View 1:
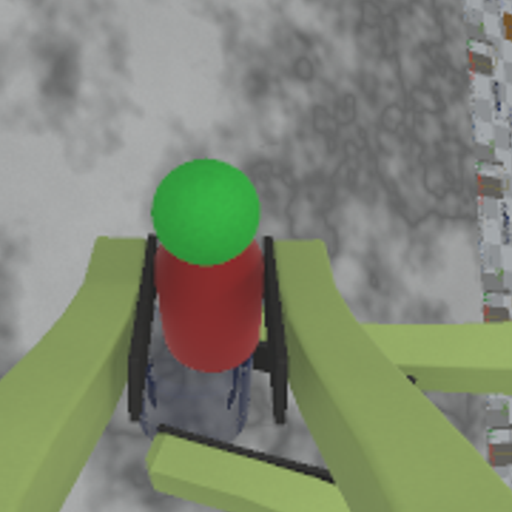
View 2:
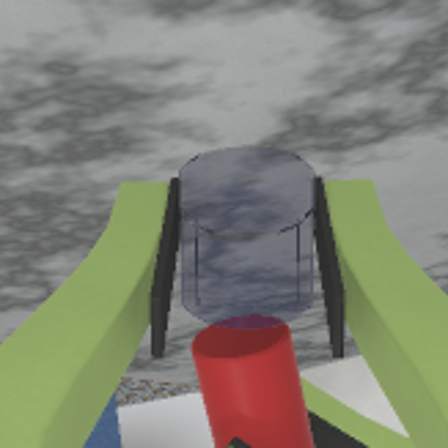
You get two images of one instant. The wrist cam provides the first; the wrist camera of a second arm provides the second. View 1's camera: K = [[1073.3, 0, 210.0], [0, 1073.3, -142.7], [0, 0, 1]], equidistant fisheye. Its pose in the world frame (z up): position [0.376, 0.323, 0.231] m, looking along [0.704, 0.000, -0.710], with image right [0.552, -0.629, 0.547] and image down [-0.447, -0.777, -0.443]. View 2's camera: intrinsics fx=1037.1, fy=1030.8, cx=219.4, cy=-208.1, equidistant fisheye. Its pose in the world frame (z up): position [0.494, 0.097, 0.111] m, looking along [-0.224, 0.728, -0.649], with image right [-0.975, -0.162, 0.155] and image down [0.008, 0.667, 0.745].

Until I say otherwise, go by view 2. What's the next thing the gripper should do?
Swing the grasped figure's tail end 10° left, pivoting on its leading end. Shift the grasped figure 1 mm right and 3 mm away from the camera. Then push it straight in.
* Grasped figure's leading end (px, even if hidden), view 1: x=212, y=329
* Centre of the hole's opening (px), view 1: x=191, y=345
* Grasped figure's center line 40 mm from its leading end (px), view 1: x=206, y=220
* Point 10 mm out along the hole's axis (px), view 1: x=191, y=314
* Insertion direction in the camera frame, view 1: [-0.01, 0.84, 0.54]
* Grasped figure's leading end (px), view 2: x=239, y=335
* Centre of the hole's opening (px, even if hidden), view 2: x=247, y=300
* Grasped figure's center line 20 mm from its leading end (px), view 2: x=261, y=434
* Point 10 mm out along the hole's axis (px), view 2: x=247, y=352
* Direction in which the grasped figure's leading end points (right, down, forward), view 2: [-0.19, -0.98, 0.06]
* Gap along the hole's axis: 5 mm
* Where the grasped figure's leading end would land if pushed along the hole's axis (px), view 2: x=239, y=309
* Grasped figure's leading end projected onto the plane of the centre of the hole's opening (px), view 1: x=211, y=344
